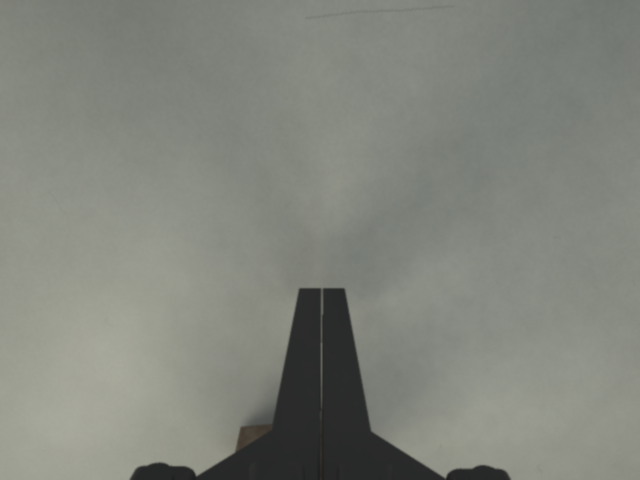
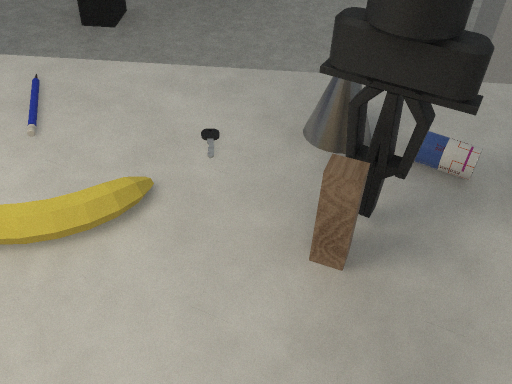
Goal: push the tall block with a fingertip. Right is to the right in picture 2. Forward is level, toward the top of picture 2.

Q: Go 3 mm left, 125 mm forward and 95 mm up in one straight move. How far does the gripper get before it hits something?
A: All the way
